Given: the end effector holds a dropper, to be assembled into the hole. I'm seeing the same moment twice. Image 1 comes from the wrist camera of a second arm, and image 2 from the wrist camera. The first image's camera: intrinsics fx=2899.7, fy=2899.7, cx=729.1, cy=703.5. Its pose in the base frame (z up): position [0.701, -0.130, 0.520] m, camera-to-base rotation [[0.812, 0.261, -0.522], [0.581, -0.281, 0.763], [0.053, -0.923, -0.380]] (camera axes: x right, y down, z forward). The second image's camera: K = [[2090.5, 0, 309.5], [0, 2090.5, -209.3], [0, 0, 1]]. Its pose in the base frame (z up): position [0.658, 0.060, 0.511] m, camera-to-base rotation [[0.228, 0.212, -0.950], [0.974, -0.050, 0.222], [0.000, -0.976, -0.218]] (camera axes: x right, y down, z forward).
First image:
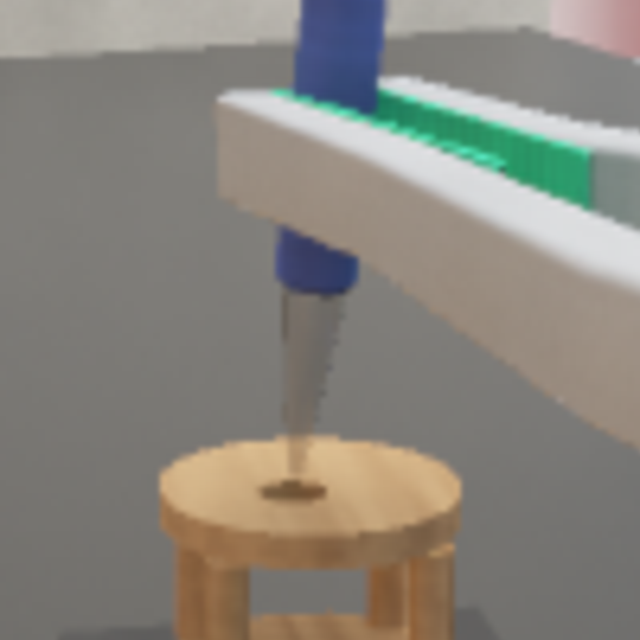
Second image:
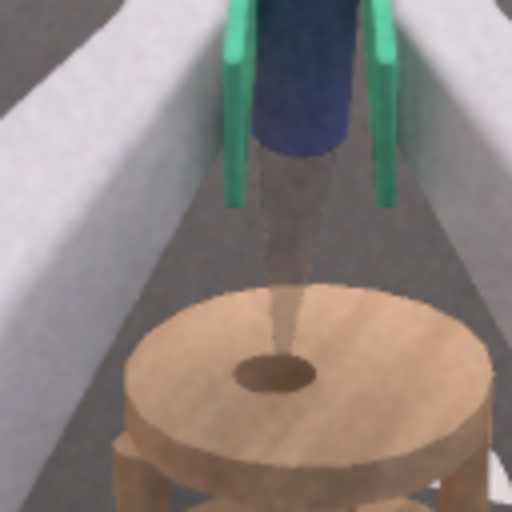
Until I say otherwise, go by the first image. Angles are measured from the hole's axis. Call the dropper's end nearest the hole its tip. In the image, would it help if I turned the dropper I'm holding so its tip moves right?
Yes
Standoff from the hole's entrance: 1.7 mm
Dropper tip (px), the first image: [294, 475]
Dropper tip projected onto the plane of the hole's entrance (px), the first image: [294, 489]

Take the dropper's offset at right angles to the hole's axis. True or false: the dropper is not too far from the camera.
False

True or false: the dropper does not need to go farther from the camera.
True
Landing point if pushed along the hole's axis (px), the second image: [281, 370]

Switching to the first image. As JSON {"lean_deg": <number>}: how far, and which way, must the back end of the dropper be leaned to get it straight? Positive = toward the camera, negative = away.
{"lean_deg": -1.7}

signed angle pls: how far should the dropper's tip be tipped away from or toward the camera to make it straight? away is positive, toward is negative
-1.7°
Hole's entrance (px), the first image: [292, 492]
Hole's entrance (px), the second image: [274, 373]
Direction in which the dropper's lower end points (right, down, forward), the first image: [-0.16, 0.91, 0.39]
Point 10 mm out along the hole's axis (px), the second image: [274, 274]
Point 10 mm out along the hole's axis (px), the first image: [292, 406]
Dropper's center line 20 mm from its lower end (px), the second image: [296, 160]
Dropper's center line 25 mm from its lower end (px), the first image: [317, 260]
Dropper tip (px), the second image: [281, 353]

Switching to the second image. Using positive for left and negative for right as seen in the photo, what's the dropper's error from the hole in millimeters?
-0.6 mm

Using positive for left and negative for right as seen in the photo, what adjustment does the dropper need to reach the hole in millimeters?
+0.6 mm
